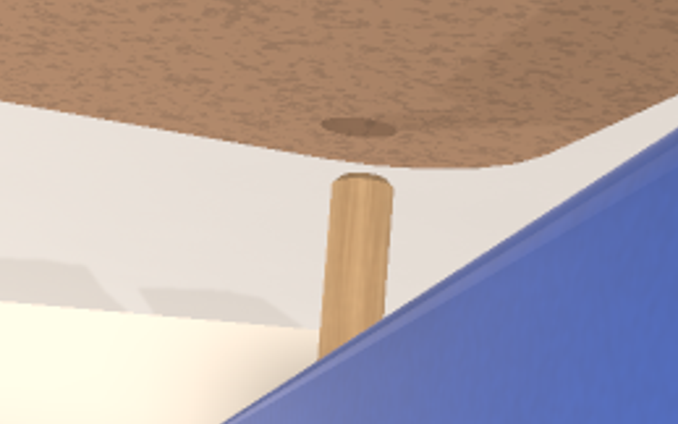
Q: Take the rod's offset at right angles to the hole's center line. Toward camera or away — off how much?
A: 1.6 mm toward the camera.

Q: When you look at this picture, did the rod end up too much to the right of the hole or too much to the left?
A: right

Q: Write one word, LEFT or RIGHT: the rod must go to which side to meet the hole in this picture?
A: LEFT

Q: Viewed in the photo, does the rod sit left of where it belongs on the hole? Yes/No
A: No
